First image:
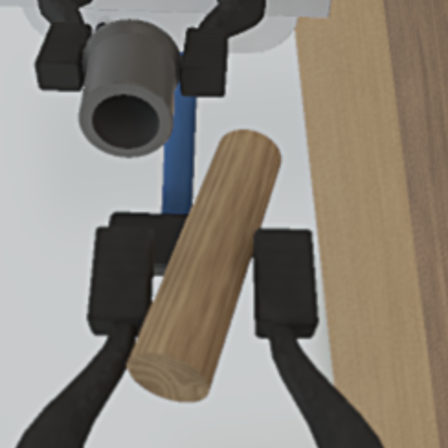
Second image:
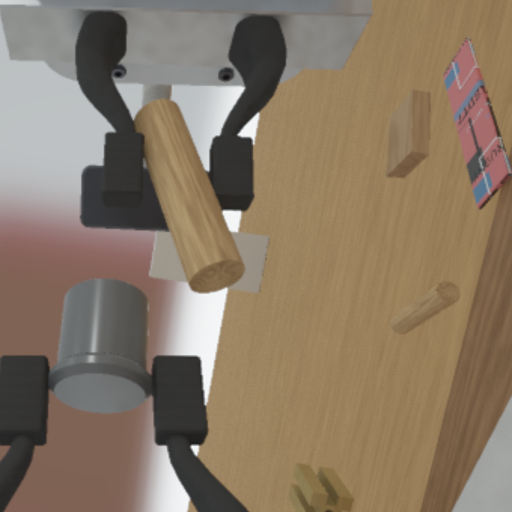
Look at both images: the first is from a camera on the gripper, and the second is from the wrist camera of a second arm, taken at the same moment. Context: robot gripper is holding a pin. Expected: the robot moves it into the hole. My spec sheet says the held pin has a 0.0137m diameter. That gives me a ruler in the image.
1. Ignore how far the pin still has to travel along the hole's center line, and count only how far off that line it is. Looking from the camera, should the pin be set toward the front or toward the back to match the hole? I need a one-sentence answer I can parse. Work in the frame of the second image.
It should be set toward the back.
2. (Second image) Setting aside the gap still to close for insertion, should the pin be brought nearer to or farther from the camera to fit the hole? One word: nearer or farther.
farther
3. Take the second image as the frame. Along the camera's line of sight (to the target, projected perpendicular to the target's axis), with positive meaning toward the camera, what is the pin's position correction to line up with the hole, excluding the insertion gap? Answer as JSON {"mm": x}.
{"mm": -1.3}
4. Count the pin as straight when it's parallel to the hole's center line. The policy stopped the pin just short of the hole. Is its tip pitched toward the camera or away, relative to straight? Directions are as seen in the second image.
Its tip is pitched away from the camera.
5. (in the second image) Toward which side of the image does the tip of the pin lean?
Right
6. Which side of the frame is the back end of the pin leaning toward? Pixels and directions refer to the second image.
Left
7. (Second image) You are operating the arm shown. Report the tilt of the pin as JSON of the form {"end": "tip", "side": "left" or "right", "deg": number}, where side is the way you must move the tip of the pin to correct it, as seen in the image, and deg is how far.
{"end": "tip", "side": "left", "deg": 16}
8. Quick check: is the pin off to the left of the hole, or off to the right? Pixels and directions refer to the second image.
It's off to the right.
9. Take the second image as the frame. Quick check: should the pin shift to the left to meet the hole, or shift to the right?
It should shift to the left.
